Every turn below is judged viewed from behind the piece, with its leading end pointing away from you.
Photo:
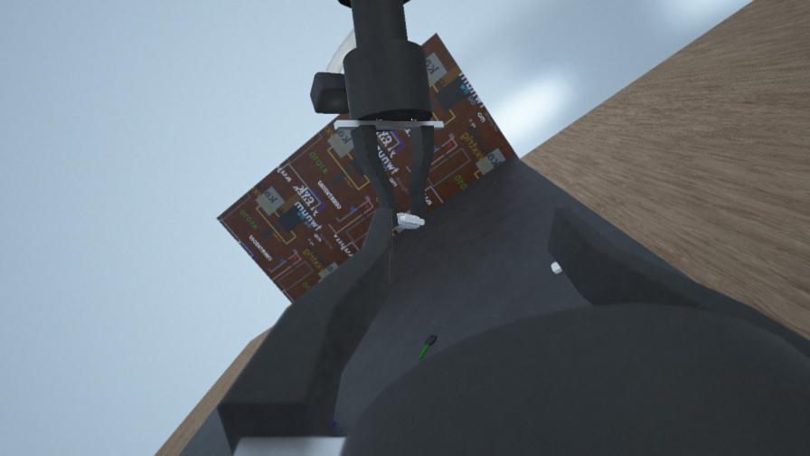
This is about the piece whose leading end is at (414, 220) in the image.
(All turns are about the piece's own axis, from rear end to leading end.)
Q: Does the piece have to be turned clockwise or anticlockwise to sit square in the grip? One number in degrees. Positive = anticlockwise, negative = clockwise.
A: -17
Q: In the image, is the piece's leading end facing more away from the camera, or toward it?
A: Toward
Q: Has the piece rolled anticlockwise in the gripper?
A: Yes
